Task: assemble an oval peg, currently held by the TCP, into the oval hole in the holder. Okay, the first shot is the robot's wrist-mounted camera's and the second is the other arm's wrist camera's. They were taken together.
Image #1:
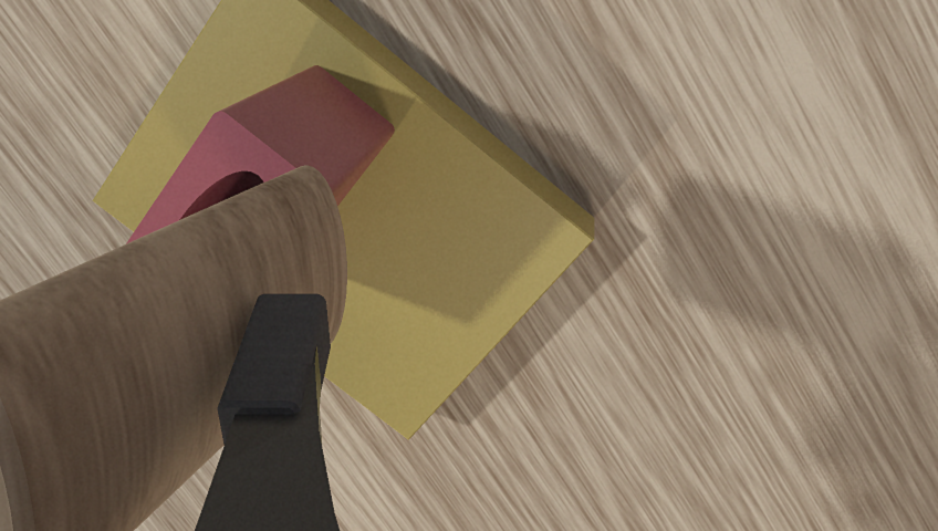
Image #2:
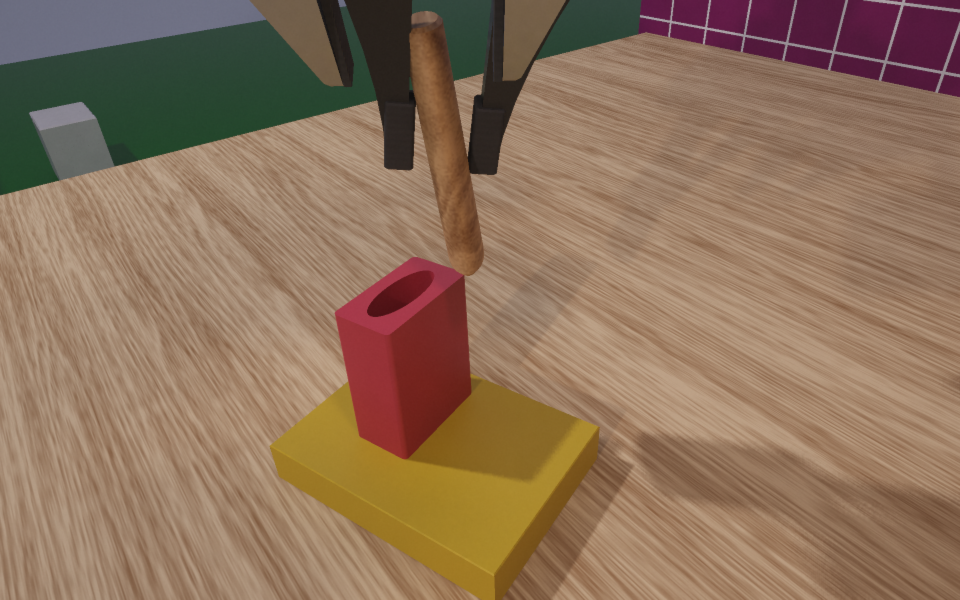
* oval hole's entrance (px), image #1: (209, 242)
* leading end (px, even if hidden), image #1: (315, 258)
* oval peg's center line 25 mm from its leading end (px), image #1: (236, 313)
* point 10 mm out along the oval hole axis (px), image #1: (185, 262)
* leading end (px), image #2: (466, 255)
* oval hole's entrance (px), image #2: (401, 292)
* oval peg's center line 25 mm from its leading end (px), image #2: (452, 182)
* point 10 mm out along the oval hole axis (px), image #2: (398, 266)
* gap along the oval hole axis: 11.1 mm
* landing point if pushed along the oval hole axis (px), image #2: (468, 284)
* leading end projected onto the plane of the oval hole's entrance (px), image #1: (334, 236)
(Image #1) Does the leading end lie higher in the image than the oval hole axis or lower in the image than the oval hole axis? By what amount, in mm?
2.0 mm higher
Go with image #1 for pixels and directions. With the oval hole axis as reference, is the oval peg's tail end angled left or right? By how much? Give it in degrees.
7° left
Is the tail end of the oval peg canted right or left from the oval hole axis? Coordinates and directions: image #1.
left
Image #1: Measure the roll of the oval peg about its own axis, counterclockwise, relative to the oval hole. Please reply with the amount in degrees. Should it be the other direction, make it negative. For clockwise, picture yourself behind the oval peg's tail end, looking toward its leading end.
39
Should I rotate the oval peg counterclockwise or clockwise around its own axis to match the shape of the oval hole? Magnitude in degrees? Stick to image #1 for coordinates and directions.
39° clockwise
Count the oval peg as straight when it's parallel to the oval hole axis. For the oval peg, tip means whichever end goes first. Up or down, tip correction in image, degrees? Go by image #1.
Up 3°
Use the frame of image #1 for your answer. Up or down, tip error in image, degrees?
Down 3°
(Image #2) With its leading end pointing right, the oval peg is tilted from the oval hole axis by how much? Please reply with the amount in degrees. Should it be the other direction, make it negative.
7
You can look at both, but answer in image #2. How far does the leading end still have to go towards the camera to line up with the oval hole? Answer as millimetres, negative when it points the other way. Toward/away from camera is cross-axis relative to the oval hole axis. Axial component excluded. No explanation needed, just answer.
1.4
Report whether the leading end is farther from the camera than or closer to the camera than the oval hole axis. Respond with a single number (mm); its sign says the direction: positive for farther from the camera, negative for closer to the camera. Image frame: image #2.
1.4
